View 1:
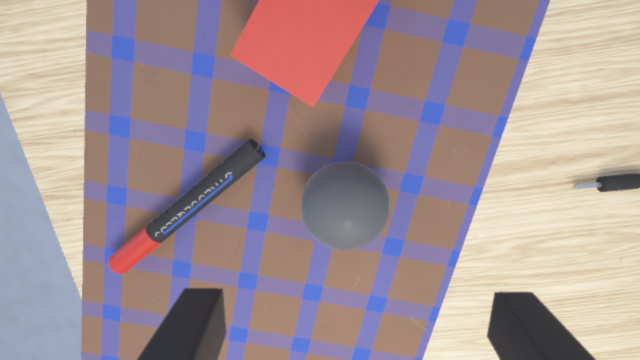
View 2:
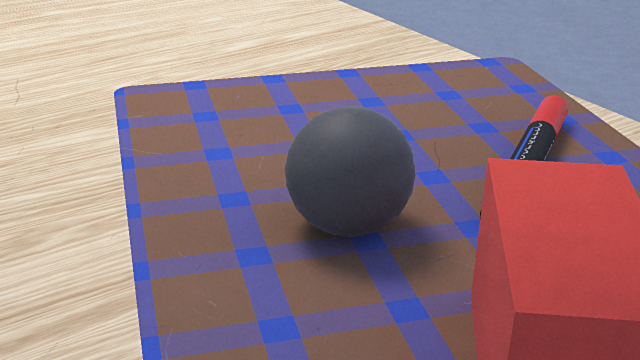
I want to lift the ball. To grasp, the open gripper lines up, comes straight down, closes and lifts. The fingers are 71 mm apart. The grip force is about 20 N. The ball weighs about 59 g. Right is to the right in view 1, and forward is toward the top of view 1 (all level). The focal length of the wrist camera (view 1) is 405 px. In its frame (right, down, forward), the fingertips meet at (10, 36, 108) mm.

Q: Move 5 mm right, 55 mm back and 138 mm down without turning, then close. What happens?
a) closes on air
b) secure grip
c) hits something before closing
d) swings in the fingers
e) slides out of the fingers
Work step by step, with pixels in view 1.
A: Open fingertips: (289, 248) and (401, 249)
Their height above the table: 42 mm
Way in: clear.
The fingers overlap it by 9 mm from their tips.
They meet a corner or a slope.
That's too steep for friction to hold.
Answer: e

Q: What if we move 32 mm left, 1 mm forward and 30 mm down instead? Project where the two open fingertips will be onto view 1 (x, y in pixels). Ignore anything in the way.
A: (151, 253) and (361, 255)

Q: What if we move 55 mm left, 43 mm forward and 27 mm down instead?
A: (50, 132) and (288, 135)

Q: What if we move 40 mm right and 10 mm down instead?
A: (370, 289) and (614, 292)

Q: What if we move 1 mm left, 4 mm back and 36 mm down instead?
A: (247, 257) and (447, 259)
